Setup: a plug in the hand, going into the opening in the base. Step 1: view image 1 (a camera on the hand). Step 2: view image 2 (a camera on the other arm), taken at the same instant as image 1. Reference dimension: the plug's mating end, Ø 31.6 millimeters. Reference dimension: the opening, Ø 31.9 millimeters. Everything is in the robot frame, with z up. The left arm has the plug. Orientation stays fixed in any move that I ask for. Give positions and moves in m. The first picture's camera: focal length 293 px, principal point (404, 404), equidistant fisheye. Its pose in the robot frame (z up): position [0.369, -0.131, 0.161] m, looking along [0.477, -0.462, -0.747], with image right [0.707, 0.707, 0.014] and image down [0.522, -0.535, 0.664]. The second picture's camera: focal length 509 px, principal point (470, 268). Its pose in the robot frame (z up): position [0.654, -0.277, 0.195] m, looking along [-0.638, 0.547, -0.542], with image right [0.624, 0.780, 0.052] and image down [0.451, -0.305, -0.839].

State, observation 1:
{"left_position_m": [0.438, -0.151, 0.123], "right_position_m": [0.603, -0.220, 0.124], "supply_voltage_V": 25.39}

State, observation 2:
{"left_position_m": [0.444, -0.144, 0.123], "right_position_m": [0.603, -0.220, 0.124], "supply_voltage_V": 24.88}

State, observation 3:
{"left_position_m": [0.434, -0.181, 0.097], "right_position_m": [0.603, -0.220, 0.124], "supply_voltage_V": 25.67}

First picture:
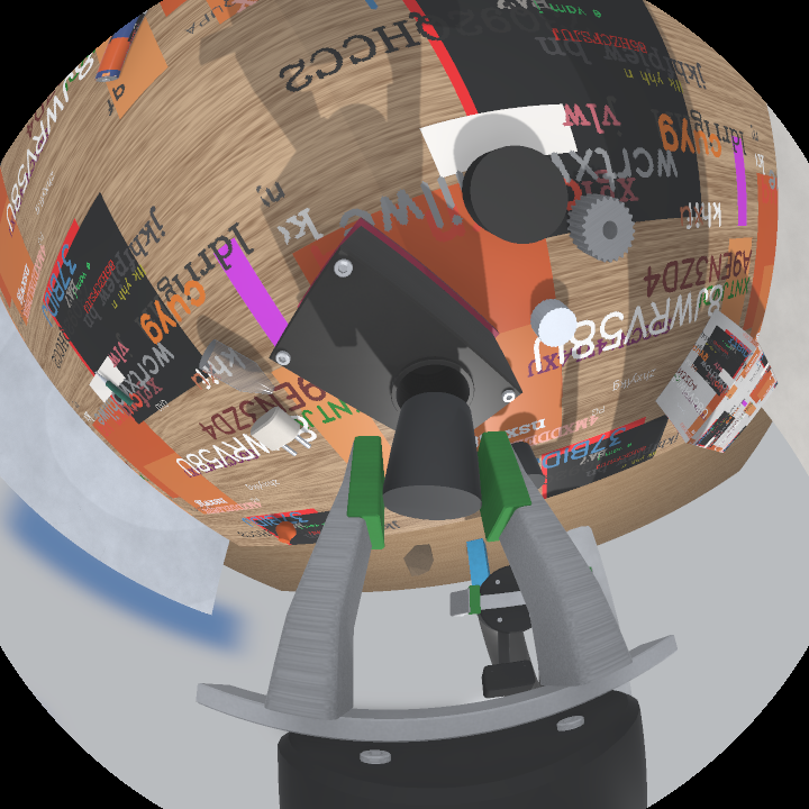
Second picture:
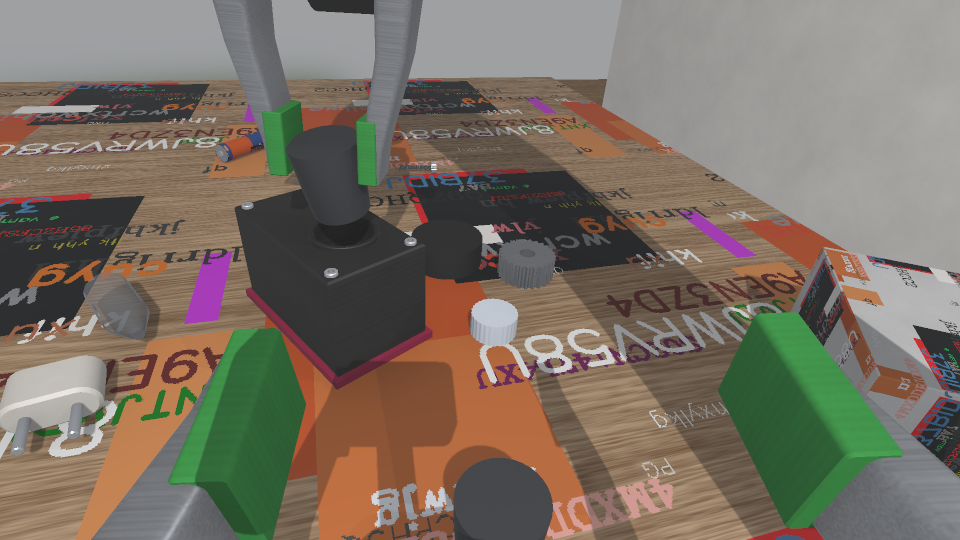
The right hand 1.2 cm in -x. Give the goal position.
[0.591, -0.220, 0.124]
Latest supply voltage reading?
25.67 V
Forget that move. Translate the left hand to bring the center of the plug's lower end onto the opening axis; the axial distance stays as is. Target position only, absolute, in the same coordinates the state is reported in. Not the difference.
[0.434, -0.181, 0.097]
